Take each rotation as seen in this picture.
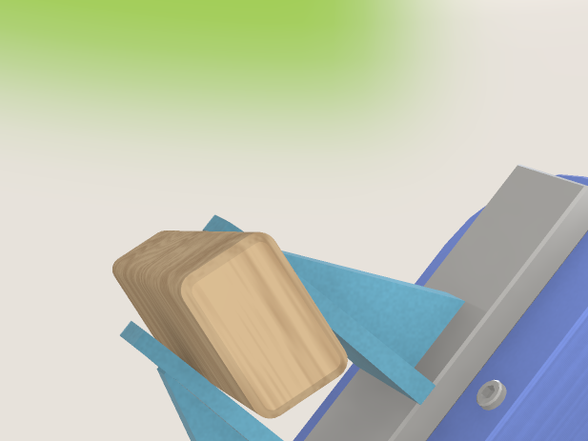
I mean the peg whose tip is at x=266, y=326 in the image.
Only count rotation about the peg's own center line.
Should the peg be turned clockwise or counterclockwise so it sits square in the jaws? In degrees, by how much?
18.6° counterclockwise
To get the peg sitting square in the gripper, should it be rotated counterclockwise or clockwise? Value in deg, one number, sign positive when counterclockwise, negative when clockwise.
18.6
